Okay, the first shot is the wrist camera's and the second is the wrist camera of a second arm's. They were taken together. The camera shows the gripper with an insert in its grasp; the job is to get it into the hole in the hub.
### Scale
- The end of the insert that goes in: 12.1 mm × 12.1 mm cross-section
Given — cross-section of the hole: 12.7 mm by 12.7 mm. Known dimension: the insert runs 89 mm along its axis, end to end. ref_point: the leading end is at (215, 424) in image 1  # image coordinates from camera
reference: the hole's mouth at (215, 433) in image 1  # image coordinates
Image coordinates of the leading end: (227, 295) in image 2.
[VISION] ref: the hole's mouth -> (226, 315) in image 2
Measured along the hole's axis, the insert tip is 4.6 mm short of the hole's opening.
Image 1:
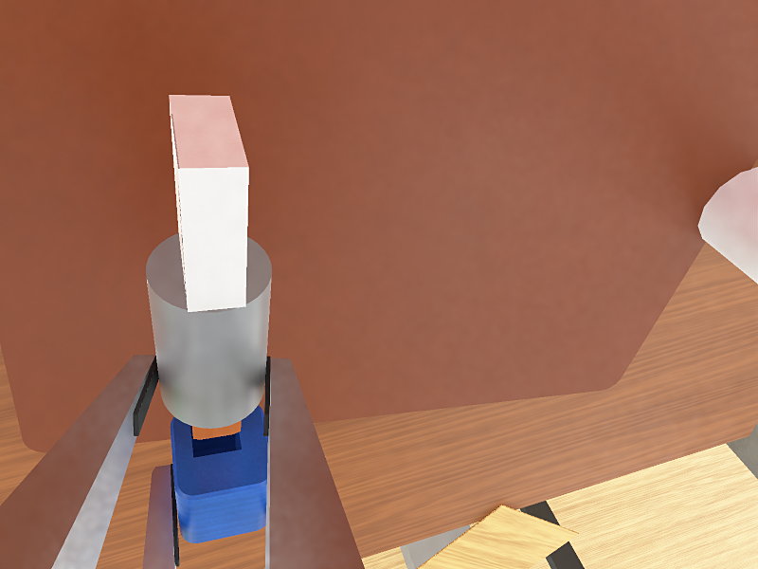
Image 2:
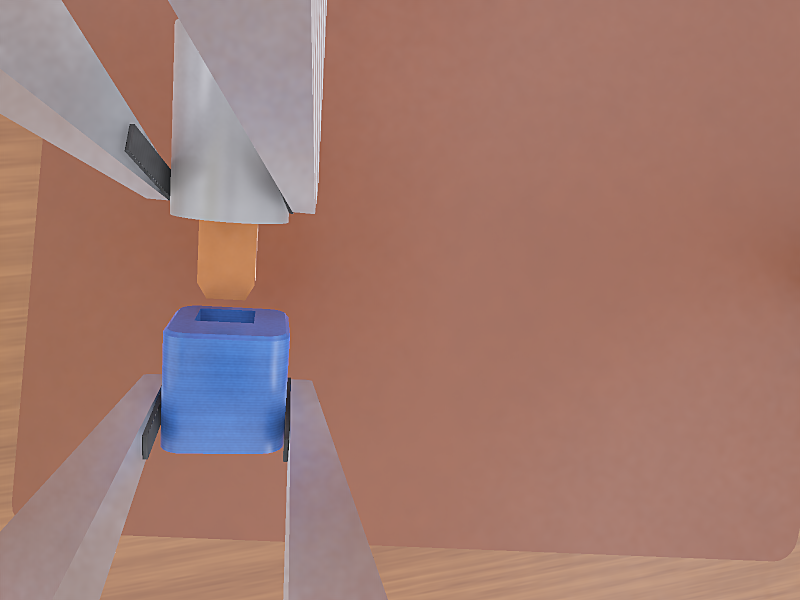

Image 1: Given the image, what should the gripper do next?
It's lined up and straight, so slide it straight in.
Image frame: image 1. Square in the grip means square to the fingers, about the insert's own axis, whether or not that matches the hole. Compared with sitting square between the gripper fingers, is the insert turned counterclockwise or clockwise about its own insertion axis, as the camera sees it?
Counterclockwise
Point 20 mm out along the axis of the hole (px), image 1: (214, 389)
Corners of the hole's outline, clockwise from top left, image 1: (189, 418), (235, 411), (241, 449), (193, 457)
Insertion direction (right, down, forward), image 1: [-0.16, 0.73, 0.66]
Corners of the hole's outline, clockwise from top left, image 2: (200, 308), (255, 310), (253, 323), (194, 320)
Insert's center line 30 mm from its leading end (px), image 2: (232, 161)
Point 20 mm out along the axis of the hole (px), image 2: (230, 228)
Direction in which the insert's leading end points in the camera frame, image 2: [-0.09, 0.98, 0.18]
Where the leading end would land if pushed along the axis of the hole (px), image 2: (226, 315)
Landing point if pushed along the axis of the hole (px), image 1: (215, 433)
